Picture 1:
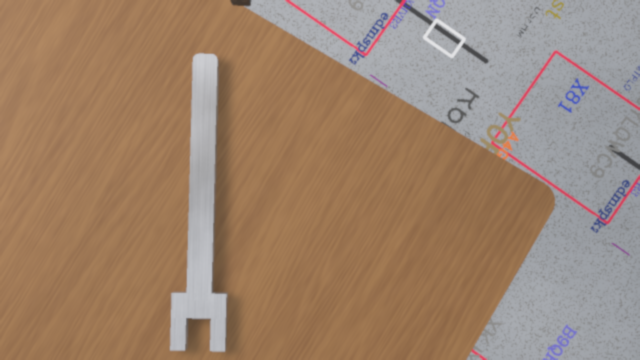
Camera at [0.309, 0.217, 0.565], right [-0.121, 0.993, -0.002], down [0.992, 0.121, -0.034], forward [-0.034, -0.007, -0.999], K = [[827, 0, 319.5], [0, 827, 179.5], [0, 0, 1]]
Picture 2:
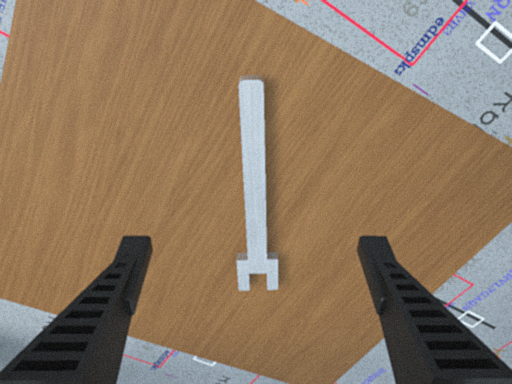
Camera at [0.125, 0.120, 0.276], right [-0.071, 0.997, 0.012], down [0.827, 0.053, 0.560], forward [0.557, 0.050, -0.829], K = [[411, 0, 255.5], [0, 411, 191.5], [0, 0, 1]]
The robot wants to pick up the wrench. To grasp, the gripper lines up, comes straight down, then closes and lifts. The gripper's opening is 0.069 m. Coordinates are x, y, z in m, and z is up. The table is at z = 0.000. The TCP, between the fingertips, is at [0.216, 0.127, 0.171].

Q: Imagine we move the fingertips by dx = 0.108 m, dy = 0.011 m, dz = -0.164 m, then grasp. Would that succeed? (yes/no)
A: yes

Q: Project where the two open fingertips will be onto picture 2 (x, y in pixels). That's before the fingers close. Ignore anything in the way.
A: [214, 210] and [299, 210]
